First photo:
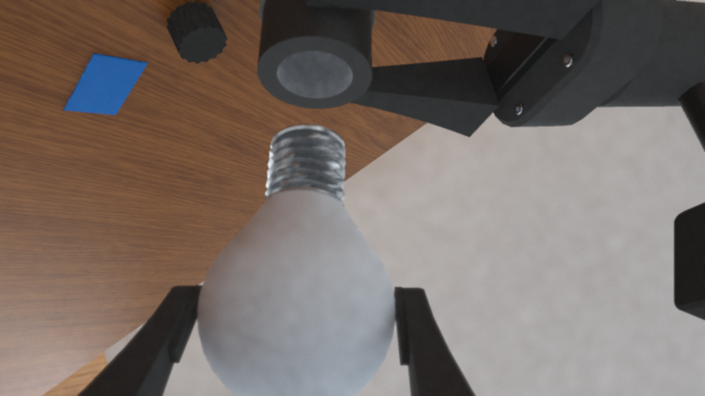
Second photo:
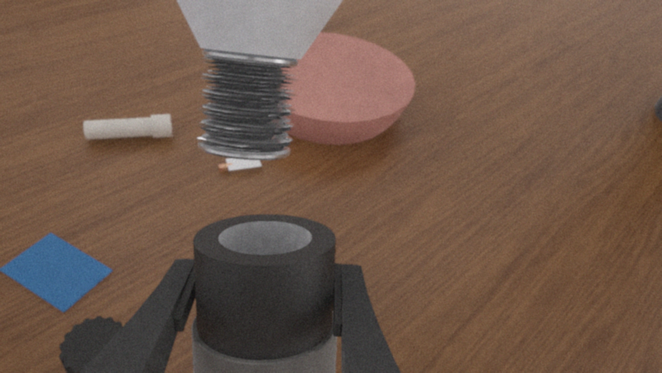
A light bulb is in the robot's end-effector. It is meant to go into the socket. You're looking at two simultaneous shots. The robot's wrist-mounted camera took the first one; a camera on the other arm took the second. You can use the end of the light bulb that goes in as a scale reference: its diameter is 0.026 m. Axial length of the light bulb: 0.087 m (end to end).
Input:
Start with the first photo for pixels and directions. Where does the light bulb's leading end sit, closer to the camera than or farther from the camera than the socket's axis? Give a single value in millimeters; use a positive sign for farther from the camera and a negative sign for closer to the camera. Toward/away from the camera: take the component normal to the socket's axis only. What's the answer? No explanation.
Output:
5.6
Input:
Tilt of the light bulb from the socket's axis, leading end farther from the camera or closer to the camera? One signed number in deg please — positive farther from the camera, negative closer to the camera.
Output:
5
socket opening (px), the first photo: [314, 76]
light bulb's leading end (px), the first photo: [308, 144]
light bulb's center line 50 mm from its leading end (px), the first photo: [300, 282]
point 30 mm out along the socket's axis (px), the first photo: [311, 149]
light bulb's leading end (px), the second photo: [244, 151]
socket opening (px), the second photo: [265, 236]
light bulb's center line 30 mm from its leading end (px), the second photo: [252, 37]
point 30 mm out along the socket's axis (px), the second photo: [265, 133]
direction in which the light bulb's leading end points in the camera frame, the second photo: [-0.11, 0.97, 0.24]
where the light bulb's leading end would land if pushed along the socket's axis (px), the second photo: [245, 235]
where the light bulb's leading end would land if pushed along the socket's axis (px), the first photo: [311, 85]
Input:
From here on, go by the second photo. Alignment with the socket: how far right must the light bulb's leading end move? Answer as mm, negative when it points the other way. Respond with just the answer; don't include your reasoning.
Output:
5.7
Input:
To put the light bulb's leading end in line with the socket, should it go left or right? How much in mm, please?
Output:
right, 5.7 mm
